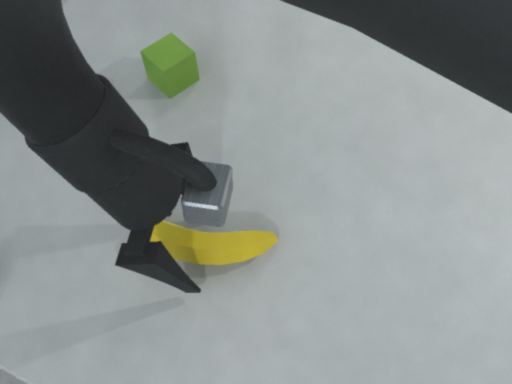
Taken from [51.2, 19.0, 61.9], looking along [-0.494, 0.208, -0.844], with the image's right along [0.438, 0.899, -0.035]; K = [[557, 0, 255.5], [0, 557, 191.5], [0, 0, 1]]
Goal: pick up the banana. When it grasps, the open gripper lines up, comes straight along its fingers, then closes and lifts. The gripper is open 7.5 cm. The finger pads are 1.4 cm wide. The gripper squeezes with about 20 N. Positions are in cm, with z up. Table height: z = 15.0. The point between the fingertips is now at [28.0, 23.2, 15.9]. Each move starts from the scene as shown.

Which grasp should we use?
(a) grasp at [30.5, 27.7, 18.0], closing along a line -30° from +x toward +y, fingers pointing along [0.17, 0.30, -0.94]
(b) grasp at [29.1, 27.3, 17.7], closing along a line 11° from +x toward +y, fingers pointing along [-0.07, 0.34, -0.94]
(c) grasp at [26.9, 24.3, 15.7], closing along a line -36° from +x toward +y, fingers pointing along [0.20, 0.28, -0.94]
(c)

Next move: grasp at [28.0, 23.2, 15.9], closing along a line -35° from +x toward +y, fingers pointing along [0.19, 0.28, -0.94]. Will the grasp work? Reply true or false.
true

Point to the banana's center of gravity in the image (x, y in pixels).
[202, 242]

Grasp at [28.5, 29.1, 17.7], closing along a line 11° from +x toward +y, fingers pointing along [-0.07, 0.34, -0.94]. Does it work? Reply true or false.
false

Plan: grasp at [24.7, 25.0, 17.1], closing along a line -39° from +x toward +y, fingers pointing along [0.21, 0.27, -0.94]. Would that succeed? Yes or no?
No

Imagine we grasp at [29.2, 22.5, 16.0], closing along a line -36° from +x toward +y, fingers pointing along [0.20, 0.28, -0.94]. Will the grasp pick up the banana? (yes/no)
yes

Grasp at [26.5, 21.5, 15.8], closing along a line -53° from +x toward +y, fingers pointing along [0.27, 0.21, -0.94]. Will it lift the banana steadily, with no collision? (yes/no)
yes
